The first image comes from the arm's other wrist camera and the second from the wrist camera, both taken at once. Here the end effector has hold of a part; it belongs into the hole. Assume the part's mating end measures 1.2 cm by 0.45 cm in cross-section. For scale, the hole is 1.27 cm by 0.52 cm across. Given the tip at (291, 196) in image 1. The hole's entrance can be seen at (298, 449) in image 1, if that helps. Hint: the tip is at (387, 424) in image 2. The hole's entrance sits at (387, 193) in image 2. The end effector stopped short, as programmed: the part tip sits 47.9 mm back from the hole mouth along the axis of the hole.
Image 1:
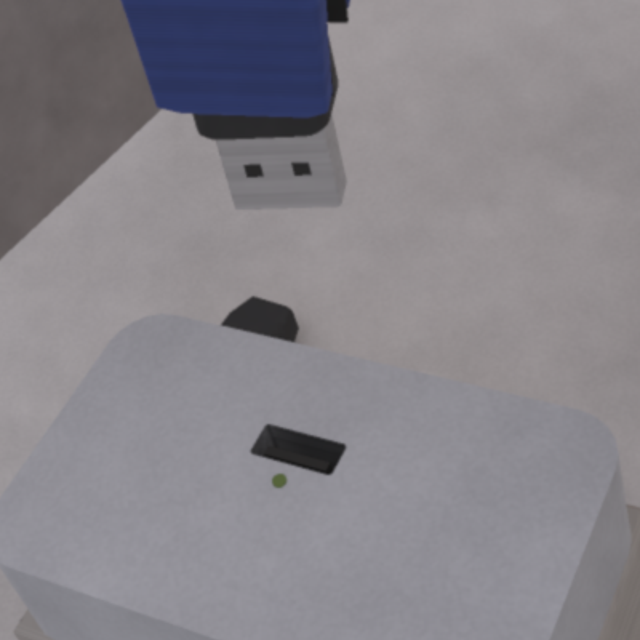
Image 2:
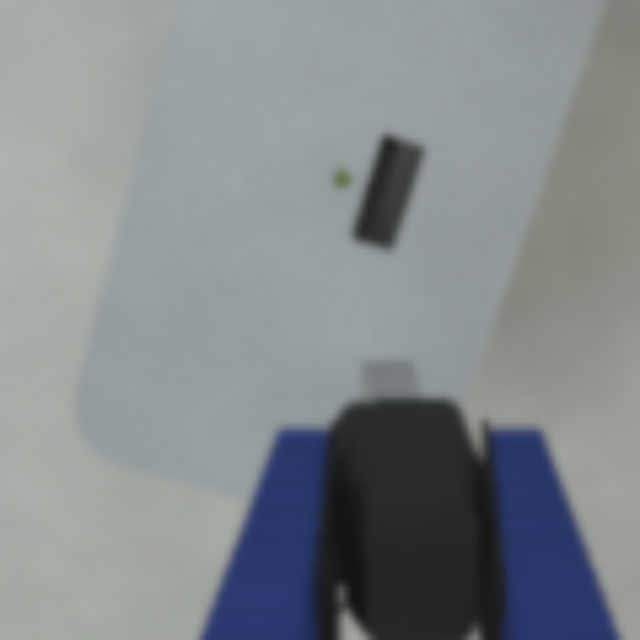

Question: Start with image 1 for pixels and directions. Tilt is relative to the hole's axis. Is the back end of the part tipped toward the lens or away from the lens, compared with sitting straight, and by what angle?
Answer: Away from the lens, 2°
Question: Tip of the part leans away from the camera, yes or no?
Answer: No
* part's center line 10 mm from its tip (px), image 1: (273, 125)
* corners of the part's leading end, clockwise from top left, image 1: (243, 184), (347, 181), (341, 208), (235, 211)
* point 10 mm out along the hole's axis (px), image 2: (389, 210)
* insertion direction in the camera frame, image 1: [0.20, 0.73, 0.66]
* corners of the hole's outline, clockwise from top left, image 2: (382, 132), (426, 146), (392, 252), (349, 239)
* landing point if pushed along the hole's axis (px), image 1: (378, 454)
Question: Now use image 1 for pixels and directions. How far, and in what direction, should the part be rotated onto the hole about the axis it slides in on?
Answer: 18 degrees clockwise
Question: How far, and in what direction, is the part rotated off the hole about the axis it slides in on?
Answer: 18 degrees counterclockwise
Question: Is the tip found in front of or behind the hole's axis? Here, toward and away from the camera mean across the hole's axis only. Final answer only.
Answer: in front
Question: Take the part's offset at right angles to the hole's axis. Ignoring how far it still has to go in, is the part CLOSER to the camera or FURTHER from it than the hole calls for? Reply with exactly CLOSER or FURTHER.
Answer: CLOSER
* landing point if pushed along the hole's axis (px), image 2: (378, 288)
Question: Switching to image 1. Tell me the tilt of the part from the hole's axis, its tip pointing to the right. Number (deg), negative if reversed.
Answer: -3
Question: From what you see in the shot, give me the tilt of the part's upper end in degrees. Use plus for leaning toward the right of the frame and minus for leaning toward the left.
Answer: 3°
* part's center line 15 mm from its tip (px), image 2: (403, 494)
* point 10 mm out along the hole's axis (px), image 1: (279, 403)
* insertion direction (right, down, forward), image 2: [-0.04, -0.34, 0.94]
